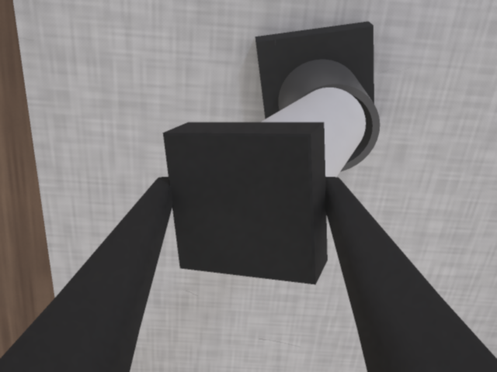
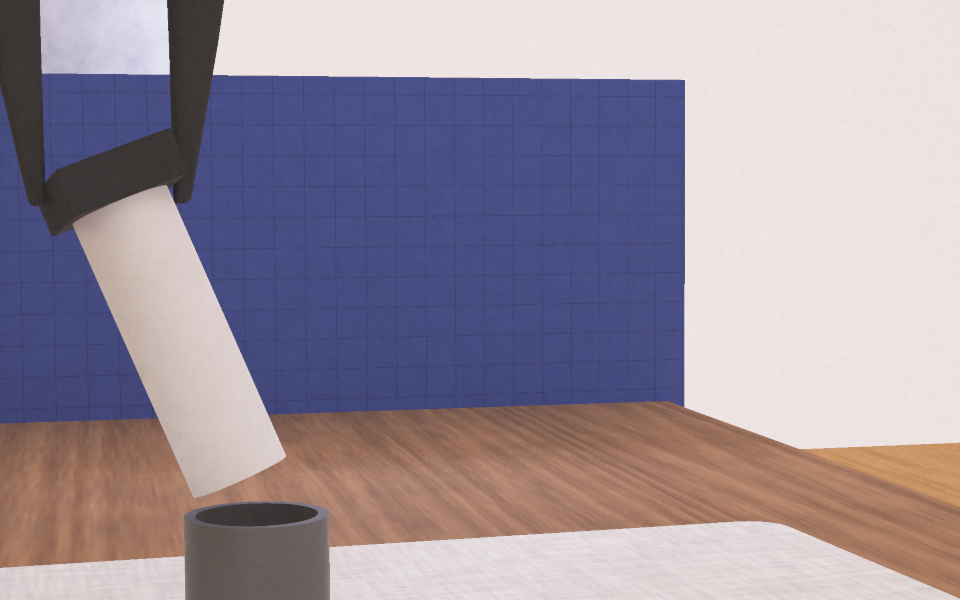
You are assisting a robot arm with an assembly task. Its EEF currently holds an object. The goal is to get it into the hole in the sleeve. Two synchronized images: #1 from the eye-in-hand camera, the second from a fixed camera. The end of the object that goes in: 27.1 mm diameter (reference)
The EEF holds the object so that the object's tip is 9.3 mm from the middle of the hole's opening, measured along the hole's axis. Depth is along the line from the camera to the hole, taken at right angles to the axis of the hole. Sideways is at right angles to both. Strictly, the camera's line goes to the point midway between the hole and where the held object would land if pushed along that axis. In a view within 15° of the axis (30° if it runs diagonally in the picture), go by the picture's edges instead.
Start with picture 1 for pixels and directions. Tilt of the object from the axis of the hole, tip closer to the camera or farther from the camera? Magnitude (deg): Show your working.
Tip at (329,123)
50 mm back along its center line: (292,157)
If it were straight, that would be at (355,186)
The difference has a component of 43.8 px closer to the camera
At about 3.03 px/mm, that's 43.8 / 3.03 = 14.5 mm
Its tail end leans asin(14.5 / 50) = 17° that way, so its tip points farther from the camera
Answer: 17° farther

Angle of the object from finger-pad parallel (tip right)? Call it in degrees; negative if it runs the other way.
21

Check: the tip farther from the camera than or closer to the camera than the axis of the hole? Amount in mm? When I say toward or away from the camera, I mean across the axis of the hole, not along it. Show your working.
Picture 1: tip at (329,123), hole at (331,130)
Picture 2: tip at (240,476), hole at (256,514)
Let g be the gap along the axis, d the offset away from picture 1's camera, and s the offset to the right in picture 1
s ≈ 0.1 mm
In picture 1 it looks -2.9 mm out along the axis: 0.41 g + 0.91 d = -2.9
In picture 2 it looks 10.3 mm out along the axis: 0.98 g - 0.15 d + 0.11 s = 10.3
Solving: g = 9.4 mm, d = -7.4 mm
Answer: 7.4 mm closer

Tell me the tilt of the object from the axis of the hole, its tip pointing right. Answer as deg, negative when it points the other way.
15
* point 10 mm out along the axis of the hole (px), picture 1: (335,140)
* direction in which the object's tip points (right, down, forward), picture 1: [0.36, -0.31, 0.88]
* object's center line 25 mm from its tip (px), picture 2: (202,392)
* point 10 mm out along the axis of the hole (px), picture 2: (256,477)
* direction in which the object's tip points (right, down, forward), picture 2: [0.40, 0.92, 0.04]
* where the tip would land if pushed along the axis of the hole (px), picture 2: (240,510)
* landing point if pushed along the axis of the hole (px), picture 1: (325,114)

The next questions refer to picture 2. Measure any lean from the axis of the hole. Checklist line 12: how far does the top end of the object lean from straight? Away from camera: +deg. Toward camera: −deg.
4°

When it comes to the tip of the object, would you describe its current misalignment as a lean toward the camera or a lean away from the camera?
Toward

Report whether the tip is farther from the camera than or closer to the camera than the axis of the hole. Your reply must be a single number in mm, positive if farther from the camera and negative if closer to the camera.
6.0

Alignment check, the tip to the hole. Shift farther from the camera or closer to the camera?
closer
